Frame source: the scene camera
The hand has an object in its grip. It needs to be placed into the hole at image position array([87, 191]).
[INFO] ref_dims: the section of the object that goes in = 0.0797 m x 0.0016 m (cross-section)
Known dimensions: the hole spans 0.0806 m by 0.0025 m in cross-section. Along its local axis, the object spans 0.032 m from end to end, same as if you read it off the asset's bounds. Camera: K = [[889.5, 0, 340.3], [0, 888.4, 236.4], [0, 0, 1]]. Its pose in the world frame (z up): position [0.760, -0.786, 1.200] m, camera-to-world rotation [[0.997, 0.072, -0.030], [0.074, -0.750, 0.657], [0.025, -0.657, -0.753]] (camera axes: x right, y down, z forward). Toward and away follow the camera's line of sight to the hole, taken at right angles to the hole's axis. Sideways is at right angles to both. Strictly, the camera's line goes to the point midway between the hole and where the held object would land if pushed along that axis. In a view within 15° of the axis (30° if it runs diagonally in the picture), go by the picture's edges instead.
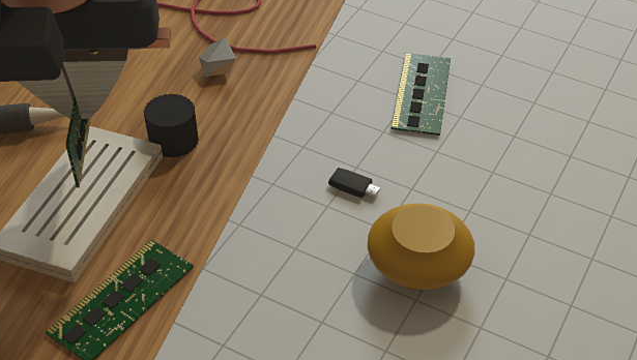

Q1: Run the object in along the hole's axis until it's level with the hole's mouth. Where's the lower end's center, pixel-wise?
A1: (97, 179)

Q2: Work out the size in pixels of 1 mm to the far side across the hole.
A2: 1.2

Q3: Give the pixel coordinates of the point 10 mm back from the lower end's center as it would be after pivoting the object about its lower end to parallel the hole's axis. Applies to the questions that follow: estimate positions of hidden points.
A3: (83, 122)

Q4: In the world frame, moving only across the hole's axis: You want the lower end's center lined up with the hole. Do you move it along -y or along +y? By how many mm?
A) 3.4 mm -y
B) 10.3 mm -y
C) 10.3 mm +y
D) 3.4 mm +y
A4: B

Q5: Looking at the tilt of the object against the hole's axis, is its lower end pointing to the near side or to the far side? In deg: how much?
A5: Far side, 1°

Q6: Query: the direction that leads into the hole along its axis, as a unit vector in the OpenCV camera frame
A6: [-0.02, 0.66, 0.75]

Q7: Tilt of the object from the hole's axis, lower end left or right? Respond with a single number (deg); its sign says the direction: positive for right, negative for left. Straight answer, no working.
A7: -1

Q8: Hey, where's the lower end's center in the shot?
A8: (86, 136)

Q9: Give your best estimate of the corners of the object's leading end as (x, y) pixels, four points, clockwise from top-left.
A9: (92, 91), (95, 91), (79, 185), (76, 185)

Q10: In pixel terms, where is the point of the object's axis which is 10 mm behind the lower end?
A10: (83, 123)

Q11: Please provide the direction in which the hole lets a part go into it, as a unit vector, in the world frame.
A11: [0.00, 0.00, -1.00]

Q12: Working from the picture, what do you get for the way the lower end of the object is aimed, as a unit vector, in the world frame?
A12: [-0.03, 0.01, -1.00]

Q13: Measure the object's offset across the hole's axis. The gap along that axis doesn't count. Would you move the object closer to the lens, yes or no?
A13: Yes

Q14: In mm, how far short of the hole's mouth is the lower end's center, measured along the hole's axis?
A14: 34.3 mm

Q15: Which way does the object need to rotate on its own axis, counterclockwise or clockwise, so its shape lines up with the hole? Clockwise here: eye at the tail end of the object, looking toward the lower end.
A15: Clockwise

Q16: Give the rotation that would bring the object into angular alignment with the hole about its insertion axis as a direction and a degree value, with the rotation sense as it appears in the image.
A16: clockwise 23 deg
